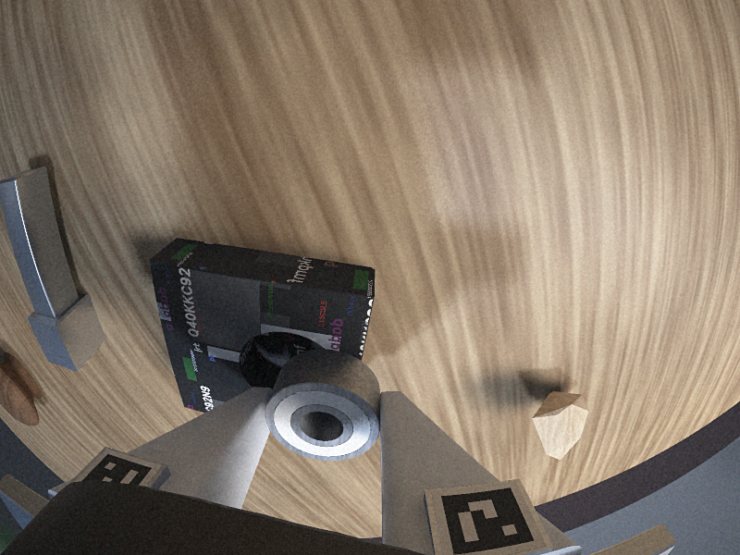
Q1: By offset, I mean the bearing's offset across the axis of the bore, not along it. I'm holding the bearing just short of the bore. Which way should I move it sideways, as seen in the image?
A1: Left.

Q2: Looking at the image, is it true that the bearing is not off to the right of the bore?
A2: No

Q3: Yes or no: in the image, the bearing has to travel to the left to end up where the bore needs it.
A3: Yes

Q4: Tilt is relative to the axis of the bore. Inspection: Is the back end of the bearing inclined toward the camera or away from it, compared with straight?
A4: The back end is inclined 6.1° toward the camera.

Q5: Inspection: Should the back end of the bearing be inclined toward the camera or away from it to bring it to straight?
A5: The back end should be inclined 6.1° away from the camera.

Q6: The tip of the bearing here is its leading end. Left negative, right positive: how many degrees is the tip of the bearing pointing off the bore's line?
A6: 1.9°

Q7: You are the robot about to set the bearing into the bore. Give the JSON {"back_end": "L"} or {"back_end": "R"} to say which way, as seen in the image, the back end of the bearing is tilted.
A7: {"back_end": "L"}

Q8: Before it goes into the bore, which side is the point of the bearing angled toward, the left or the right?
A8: It's angled toward the right.

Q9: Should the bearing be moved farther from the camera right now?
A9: No
